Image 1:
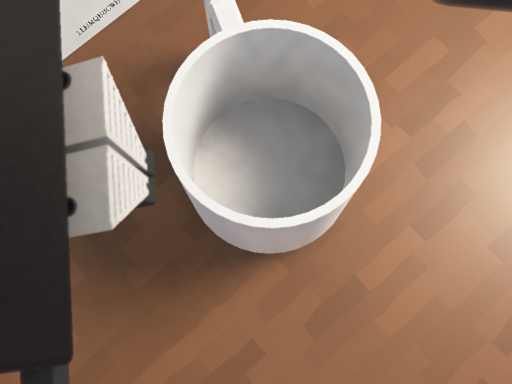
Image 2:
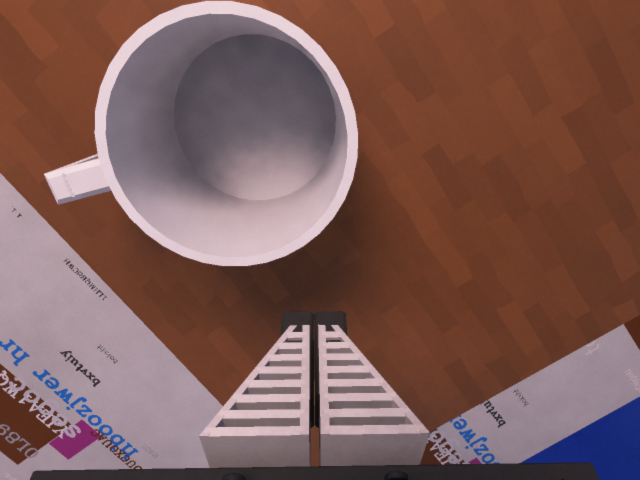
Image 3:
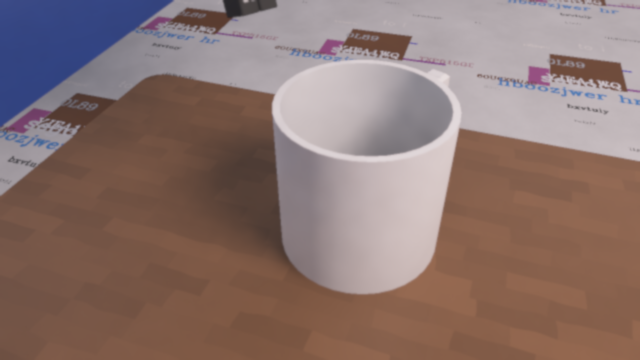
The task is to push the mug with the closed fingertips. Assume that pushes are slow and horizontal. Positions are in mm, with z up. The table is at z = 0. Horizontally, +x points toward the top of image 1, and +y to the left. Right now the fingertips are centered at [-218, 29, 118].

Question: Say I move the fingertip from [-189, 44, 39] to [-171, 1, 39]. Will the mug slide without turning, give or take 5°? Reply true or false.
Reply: false
